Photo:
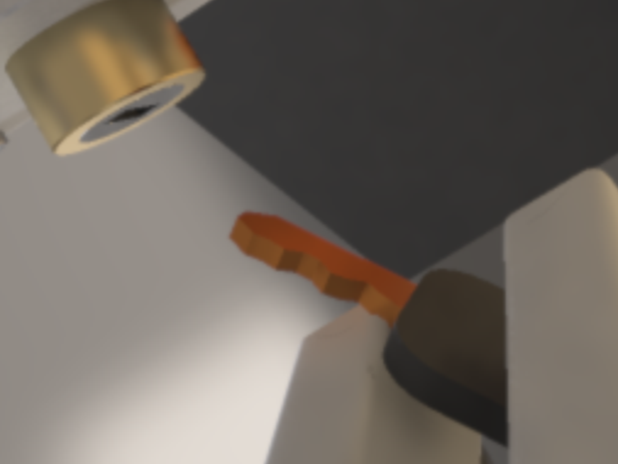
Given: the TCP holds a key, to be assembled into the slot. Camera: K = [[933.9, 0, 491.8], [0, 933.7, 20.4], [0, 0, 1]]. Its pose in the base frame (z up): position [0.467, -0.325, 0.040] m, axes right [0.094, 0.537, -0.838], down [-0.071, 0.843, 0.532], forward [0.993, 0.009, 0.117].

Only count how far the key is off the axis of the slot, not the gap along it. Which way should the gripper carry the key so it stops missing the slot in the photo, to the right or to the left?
It should carry it to the left.
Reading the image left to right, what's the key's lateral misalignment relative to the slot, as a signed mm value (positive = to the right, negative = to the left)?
+4 mm
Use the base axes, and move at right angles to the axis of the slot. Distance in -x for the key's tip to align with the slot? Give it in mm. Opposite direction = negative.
-8
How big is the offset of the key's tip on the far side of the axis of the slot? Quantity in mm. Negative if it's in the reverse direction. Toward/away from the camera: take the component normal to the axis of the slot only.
-11
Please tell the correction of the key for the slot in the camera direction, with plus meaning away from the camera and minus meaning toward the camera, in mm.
+11 mm
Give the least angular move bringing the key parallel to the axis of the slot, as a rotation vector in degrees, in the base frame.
[33, 3, 1]
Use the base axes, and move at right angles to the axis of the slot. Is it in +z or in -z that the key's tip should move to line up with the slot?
+z
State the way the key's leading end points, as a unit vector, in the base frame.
[0.05, -0.84, 0.55]
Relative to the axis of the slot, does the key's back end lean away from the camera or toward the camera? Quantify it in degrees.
toward, 15.2 deg
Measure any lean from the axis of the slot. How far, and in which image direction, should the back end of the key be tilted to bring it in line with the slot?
29.9° to the left
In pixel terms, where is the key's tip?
(237, 223)
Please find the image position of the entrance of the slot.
(133, 113)
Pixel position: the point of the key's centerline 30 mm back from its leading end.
(475, 343)
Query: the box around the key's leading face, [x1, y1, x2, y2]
[228, 210, 245, 237]
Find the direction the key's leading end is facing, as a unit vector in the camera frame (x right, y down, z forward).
[-0.90, -0.42, 0.11]
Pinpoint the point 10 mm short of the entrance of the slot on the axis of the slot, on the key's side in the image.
(173, 182)
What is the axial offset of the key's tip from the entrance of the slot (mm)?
19 mm
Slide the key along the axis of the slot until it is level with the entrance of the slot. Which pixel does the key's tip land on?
(154, 82)
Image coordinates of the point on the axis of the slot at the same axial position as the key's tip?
(209, 244)
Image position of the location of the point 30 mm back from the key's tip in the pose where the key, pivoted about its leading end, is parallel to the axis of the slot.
(374, 457)
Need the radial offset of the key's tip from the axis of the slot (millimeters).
12 mm
